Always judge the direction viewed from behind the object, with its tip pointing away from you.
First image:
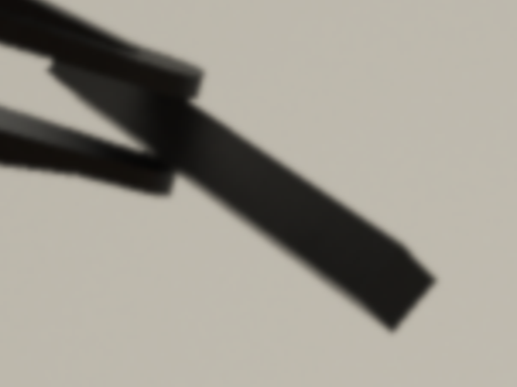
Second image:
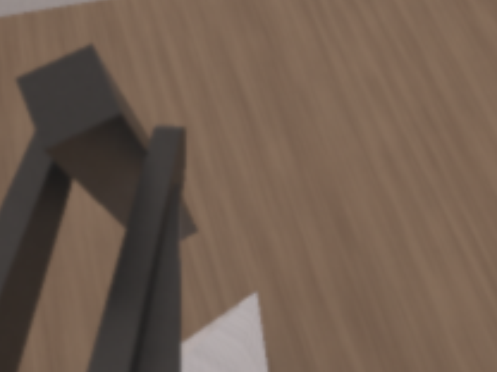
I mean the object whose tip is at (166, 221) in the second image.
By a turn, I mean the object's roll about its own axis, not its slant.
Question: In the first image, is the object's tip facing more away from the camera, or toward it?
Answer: Toward

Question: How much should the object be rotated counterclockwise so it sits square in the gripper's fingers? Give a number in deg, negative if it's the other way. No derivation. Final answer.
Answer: -29.3
